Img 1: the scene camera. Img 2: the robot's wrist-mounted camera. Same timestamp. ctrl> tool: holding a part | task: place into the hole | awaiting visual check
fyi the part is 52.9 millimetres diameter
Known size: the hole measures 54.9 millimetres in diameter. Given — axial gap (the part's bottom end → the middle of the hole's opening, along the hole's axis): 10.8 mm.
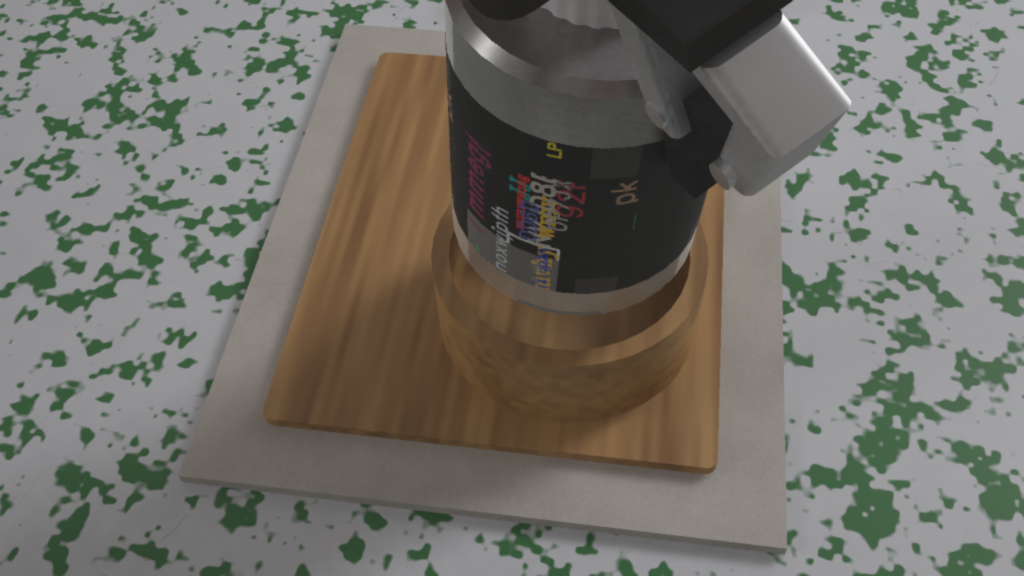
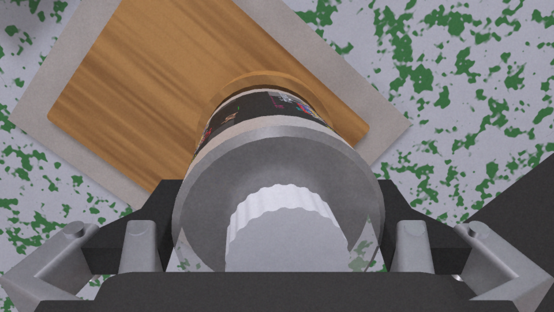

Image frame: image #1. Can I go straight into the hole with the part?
No. Swing the part's rear end 3° left and 4° to the far side, pivoting on its leading end. Then slide it straight in.
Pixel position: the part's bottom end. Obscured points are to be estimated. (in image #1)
(573, 217)
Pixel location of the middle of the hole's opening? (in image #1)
(569, 250)
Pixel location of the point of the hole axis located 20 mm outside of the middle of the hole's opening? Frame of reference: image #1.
(570, 190)
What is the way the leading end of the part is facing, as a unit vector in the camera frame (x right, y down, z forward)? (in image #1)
[-0.02, 0.55, 0.84]
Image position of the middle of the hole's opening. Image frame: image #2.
(265, 146)
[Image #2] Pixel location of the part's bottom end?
(264, 151)
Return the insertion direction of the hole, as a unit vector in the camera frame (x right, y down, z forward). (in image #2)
[0.00, -0.32, 0.95]
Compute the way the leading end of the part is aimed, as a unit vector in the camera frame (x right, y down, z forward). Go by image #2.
[-0.09, -0.32, 0.94]
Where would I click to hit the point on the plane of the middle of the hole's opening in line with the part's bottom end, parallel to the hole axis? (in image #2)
(265, 144)
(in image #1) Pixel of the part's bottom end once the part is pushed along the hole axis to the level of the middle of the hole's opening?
(572, 248)
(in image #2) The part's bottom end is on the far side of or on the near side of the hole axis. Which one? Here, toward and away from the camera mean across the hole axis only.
Near side
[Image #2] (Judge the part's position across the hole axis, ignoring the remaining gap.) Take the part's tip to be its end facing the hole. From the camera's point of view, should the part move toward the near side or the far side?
Toward the far side.
